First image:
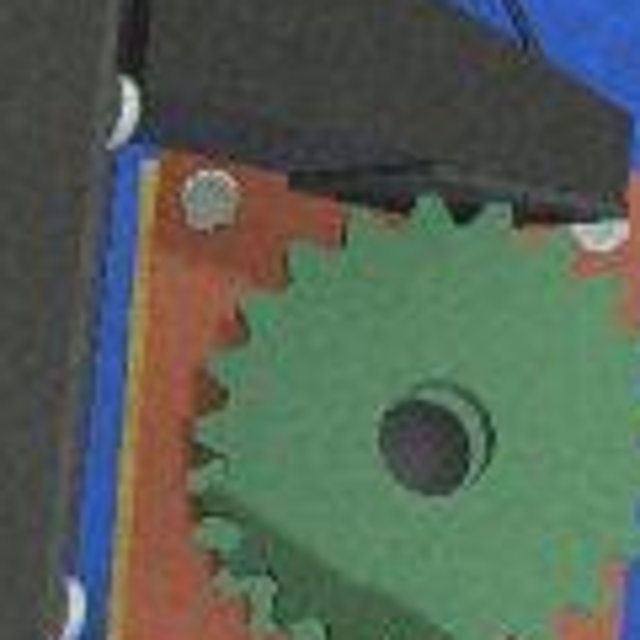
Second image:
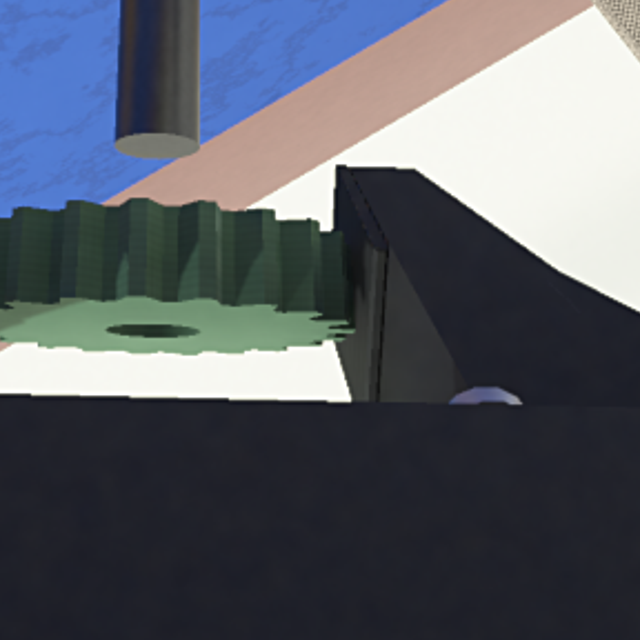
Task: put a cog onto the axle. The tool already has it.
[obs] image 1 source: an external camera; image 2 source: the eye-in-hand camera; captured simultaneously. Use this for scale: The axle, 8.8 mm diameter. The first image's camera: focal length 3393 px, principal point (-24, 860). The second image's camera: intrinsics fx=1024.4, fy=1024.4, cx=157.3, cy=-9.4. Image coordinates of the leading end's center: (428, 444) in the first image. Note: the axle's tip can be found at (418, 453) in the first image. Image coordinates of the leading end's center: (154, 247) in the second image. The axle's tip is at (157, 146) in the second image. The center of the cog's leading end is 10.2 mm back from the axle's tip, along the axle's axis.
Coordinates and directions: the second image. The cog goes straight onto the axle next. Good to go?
Yes. It's lined up and straight, so push it straight on.
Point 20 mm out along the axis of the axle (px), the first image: (438, 436)
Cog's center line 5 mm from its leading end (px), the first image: (434, 440)
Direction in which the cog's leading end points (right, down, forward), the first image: [0.05, -0.06, 1.00]
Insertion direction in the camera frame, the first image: [0.05, -0.05, 1.00]
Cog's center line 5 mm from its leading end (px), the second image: (153, 300)
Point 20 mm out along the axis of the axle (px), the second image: (152, 353)
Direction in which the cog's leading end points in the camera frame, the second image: [0.02, -0.90, 0.44]
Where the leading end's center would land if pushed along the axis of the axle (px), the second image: (157, 146)
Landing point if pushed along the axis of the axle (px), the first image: (419, 453)
